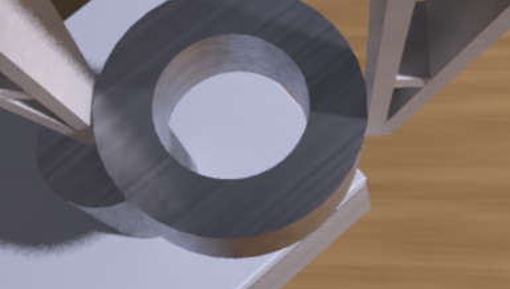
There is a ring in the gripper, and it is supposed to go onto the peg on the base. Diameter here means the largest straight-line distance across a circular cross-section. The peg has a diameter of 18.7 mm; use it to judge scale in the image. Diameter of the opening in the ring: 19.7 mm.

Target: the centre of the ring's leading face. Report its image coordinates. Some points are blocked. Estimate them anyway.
(237, 136)
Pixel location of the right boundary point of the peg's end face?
(165, 143)
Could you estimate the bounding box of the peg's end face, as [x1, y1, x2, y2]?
[35, 82, 165, 207]
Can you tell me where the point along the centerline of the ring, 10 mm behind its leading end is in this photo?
(232, 108)
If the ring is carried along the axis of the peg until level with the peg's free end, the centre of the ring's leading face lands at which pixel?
(240, 143)
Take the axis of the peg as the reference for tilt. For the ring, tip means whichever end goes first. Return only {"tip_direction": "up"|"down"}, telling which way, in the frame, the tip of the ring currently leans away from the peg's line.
{"tip_direction": "down"}
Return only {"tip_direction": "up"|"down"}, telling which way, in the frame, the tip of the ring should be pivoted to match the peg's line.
{"tip_direction": "up"}
